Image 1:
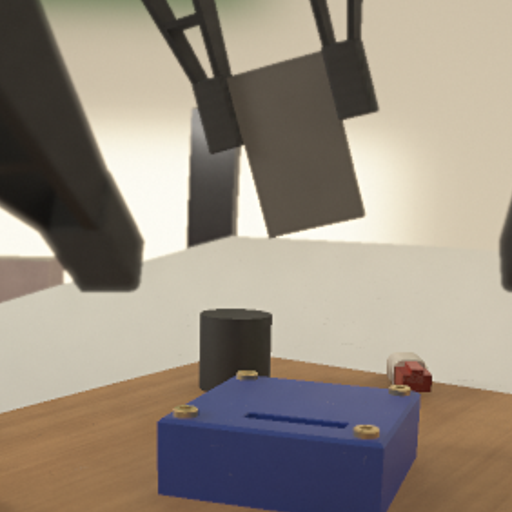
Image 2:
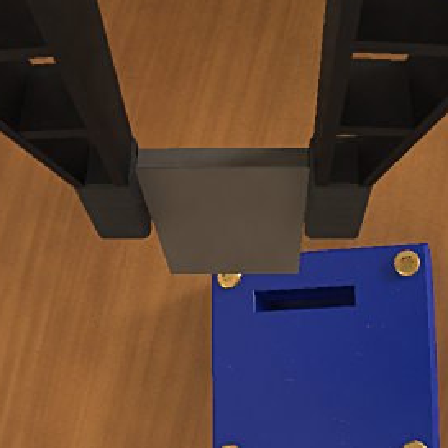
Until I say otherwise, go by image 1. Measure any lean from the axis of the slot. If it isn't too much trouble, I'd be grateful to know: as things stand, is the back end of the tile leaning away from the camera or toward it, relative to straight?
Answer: Toward
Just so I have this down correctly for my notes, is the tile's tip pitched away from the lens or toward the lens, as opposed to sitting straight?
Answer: Away
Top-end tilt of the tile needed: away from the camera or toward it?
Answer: The top end needs tilting 4.1° away from the camera.
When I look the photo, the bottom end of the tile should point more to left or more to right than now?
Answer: left
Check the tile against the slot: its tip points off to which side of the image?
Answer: Right
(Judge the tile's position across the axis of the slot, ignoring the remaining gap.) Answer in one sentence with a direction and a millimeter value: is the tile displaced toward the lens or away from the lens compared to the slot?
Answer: It is displaced 1.4 mm away from the lens.
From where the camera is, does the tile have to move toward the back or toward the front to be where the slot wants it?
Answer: front
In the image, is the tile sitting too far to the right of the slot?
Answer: Yes
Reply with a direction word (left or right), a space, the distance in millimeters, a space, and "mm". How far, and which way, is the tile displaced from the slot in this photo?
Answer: right 3.4 mm
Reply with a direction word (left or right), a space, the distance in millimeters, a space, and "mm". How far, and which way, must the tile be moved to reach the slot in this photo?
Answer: left 3.4 mm
